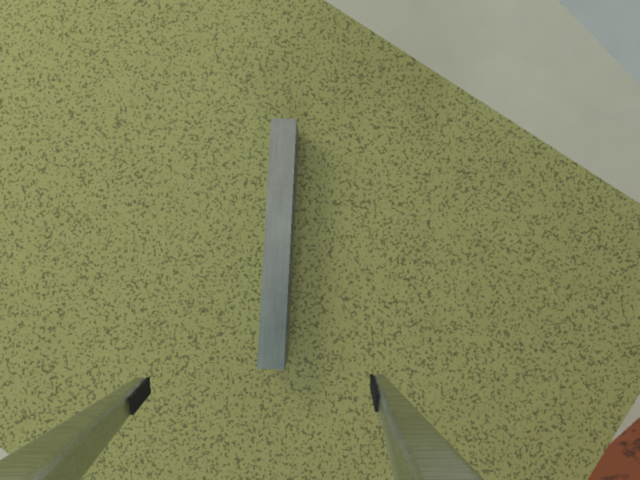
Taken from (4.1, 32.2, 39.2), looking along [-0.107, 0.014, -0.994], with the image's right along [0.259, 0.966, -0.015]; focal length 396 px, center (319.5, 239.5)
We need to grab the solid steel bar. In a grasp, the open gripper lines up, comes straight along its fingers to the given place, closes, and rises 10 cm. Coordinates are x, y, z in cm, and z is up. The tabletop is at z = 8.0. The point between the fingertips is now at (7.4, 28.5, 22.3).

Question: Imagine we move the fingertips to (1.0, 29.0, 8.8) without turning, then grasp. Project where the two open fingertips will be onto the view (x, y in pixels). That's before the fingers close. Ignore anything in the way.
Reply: (216, 254) and (333, 252)

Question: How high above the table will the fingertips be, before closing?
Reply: 0.8 cm

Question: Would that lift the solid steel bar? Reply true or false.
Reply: true

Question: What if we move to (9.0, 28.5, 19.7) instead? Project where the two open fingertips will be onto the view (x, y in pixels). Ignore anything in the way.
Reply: (181, 404) and (373, 401)

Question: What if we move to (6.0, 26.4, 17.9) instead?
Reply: (143, 346) and (315, 344)

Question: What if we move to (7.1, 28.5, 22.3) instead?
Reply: (148, 376) and (367, 373)

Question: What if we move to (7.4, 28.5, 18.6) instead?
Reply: (182, 366) and (361, 363)

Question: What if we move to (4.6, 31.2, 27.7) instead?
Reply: (138, 308) and (454, 303)

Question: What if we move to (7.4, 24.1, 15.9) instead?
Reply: (125, 376) and (283, 374)

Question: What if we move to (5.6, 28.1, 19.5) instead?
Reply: (160, 335) and (346, 332)

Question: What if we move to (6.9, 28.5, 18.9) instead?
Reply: (178, 356) and (359, 354)
